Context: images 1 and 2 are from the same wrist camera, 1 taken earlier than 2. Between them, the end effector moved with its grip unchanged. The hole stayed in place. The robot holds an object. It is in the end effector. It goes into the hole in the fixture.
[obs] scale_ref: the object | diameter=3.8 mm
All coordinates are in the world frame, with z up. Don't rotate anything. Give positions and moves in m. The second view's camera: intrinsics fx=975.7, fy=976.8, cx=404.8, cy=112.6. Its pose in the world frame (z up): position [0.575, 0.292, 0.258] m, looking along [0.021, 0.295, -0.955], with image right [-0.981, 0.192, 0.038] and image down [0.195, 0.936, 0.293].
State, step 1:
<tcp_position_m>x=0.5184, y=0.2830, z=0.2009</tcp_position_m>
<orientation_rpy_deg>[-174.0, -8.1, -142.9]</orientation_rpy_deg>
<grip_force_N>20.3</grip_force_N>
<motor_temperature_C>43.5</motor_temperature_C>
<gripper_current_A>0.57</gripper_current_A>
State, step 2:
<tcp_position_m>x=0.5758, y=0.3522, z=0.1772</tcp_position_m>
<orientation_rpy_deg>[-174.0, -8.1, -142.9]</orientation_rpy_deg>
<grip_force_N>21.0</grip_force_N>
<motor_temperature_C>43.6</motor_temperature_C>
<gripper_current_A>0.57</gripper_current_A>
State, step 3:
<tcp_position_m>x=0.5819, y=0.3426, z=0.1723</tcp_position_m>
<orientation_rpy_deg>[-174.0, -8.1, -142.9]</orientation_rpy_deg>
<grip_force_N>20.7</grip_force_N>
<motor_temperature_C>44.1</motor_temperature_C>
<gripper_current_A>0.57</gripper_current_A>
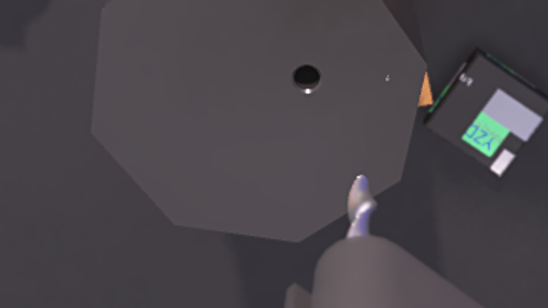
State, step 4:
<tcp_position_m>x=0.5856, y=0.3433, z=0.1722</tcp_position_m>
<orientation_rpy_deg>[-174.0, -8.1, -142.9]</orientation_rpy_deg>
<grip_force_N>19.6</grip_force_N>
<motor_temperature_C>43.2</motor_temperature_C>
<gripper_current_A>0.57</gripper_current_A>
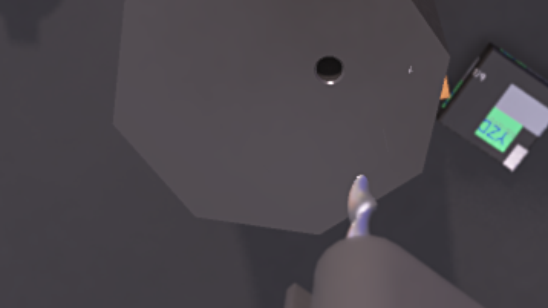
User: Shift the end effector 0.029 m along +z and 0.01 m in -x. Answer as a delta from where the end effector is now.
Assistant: x=-0.0100, y=0.0000, z=0.0290

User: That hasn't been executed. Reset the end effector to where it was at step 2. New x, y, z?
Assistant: x=0.5758, y=0.3522, z=0.1772

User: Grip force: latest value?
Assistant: 19.6 N

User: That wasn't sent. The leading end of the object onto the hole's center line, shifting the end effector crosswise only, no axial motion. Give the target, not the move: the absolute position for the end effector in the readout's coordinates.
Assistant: x=0.5892, y=0.3386, z=0.1728
